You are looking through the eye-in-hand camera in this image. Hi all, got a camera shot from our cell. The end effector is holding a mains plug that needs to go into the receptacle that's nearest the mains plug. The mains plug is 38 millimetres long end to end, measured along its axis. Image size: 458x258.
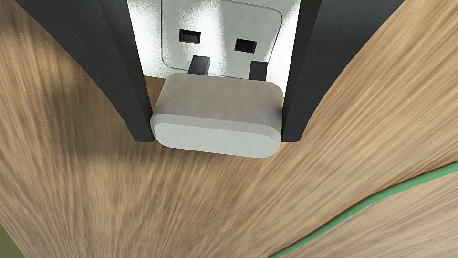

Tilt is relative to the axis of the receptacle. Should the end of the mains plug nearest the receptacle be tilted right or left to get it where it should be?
left
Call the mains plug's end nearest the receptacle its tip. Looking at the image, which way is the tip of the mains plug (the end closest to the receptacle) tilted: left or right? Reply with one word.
right
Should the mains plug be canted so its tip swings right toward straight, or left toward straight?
Left
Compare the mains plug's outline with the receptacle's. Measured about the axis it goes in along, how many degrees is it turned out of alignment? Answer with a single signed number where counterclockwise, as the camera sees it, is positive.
+9 degrees
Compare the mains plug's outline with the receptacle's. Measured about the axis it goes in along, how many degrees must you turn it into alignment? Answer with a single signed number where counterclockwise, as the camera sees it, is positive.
-9 degrees
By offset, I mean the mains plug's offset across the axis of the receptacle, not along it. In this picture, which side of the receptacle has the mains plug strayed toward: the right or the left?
It has strayed toward the right.
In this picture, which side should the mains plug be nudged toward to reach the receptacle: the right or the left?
It should be nudged toward the left.
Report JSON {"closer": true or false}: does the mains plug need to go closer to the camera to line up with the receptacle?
{"closer": true}
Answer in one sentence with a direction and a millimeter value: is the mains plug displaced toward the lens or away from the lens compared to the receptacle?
It is displaced 2.9 mm away from the lens.
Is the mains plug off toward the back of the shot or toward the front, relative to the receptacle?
Toward the back
